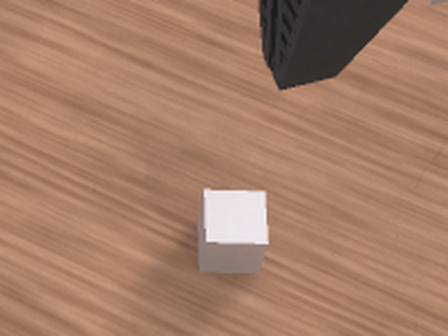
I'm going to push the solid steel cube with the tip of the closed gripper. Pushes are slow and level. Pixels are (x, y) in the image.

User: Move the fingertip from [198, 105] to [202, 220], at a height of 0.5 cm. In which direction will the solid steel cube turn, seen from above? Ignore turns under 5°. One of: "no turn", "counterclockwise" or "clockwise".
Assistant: counterclockwise

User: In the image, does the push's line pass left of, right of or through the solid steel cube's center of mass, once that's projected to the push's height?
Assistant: Left of it

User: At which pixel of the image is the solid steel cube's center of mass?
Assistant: [231, 232]

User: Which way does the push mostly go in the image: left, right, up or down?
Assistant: down
